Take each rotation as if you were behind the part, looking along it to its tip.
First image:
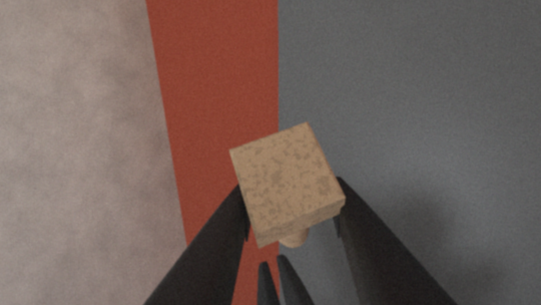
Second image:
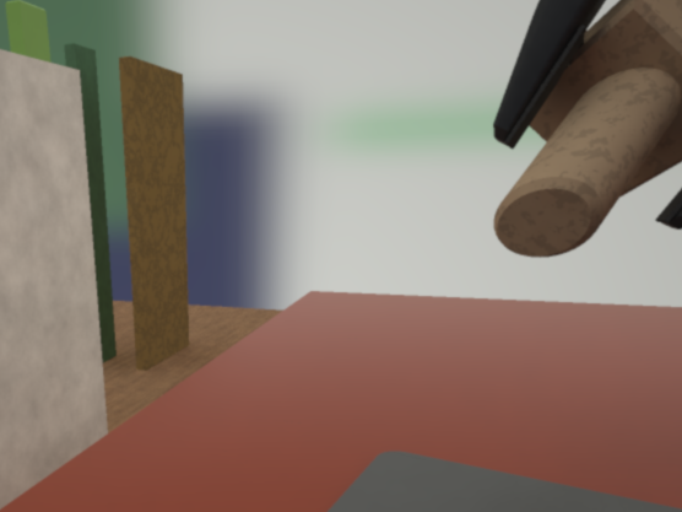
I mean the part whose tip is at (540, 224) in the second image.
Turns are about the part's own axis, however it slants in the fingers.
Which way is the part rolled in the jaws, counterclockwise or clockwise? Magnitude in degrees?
19 degrees counterclockwise
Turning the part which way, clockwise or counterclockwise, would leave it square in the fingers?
Clockwise
